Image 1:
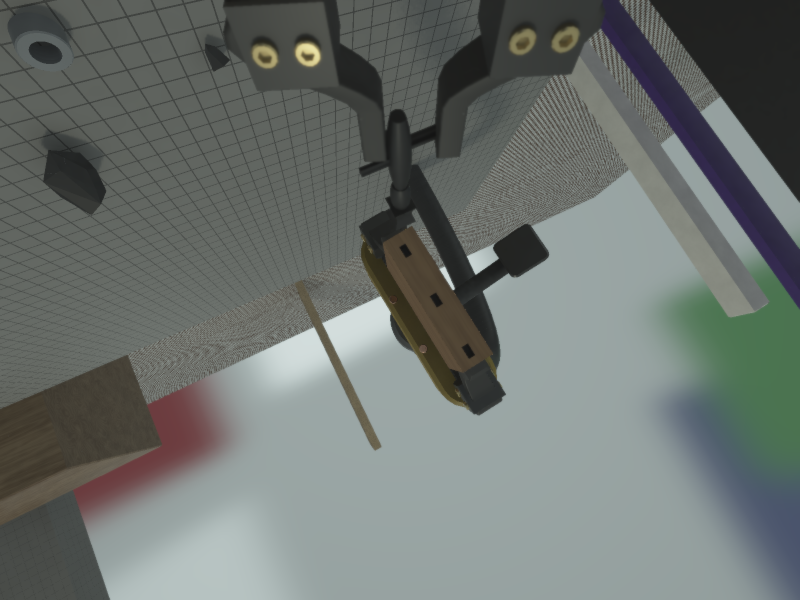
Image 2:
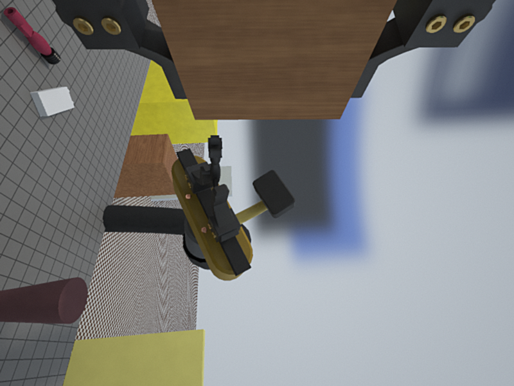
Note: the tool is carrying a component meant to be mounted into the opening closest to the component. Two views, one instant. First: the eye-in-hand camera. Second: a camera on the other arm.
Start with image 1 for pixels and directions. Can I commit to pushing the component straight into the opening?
Not yet. Swing the component's rear end 9.4° toward the camera, pivoting on its tip. Turn it 5.4° counterclockwise, as seen from its rear end. Move the component 1.8 mm right and 3.3 mm toward the camera. Then guide it straight in.
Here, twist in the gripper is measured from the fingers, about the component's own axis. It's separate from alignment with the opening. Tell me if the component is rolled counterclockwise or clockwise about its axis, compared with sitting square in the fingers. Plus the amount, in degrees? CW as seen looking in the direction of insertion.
Counterclockwise, 22.8°
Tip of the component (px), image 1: [401, 224]
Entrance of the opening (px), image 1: [405, 250]
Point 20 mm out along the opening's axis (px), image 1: [405, 237]
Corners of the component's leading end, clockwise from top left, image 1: [395, 220], [401, 218], [407, 228], [401, 231]
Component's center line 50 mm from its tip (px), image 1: [398, 131]
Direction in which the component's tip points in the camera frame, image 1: [0.02, 0.30, 0.95]
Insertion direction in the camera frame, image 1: [0.01, 0.14, 0.99]
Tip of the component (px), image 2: [215, 136]
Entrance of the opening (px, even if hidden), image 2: [214, 105]
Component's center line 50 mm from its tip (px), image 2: [215, 179]
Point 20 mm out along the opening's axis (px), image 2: [220, 130]
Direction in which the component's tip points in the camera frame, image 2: [0.14, -0.43, -0.89]
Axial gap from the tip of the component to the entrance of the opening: 25.6 mm
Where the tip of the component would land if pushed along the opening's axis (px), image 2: [206, 105]
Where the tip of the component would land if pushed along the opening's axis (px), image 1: [401, 243]
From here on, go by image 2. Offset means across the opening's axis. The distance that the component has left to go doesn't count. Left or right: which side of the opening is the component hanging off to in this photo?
left
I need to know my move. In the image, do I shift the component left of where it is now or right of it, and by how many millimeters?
Right of it, 3.7 mm
